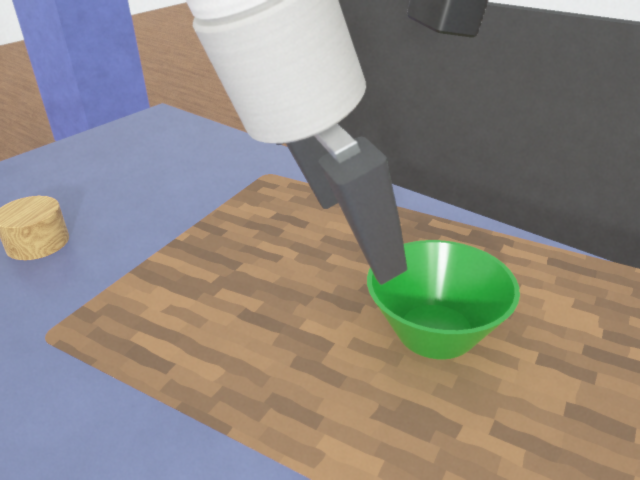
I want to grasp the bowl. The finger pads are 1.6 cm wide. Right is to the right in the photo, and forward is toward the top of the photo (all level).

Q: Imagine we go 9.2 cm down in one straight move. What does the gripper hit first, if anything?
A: Nothing
